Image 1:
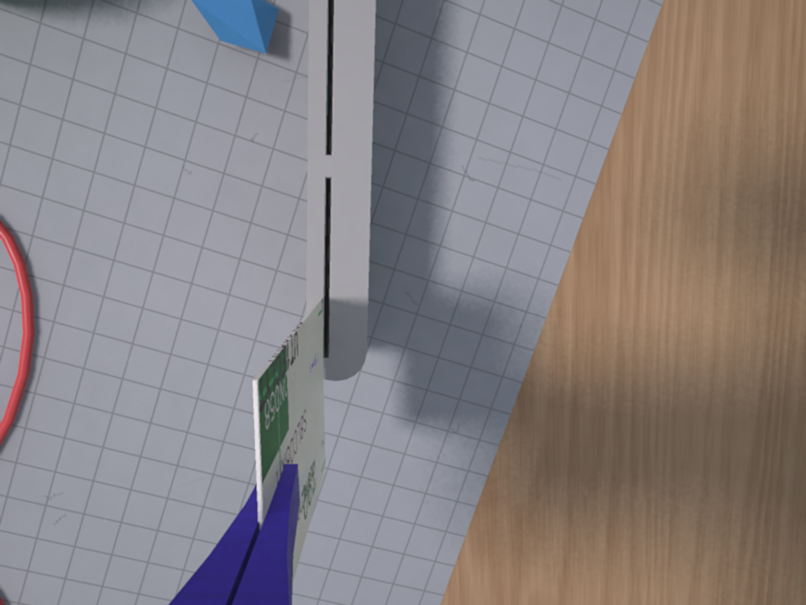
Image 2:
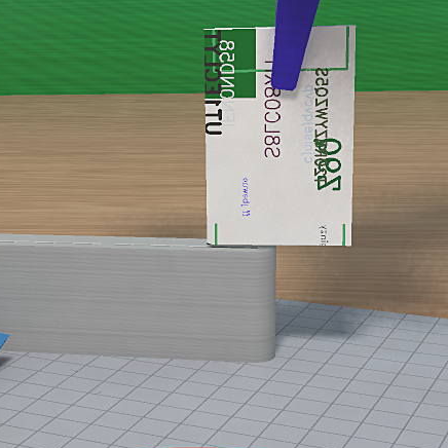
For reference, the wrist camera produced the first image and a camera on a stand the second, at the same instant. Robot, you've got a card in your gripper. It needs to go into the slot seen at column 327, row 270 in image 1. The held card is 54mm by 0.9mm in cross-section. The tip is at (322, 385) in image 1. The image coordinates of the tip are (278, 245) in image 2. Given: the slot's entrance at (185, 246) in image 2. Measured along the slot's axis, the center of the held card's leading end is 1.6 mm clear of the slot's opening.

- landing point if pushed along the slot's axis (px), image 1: (322, 383)
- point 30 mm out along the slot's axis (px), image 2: (185, 171)
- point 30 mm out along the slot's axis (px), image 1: (329, 284)
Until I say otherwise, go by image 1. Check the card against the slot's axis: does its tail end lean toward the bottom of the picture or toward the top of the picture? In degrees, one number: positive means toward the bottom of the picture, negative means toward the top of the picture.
-0.6
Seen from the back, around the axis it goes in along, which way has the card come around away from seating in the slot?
Counterclockwise
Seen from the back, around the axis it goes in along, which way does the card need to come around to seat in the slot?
Clockwise
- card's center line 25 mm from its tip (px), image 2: (278, 183)
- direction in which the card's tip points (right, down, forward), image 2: [0.07, 0.95, 0.31]
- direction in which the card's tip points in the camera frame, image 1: [0.00, -0.17, 0.99]
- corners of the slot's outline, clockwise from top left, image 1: (325, 180), (331, 180), (328, 355), (323, 355)
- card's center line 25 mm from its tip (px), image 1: (310, 412)
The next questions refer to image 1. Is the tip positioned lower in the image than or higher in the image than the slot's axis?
lower
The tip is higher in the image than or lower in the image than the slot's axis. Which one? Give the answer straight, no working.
lower
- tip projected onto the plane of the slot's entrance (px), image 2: (278, 249)
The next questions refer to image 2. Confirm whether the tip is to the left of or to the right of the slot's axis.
right
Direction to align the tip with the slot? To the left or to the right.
left
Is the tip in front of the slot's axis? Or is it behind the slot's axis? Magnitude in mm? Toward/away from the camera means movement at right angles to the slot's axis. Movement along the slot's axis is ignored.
2 mm in front
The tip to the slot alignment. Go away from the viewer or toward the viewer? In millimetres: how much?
2 mm away
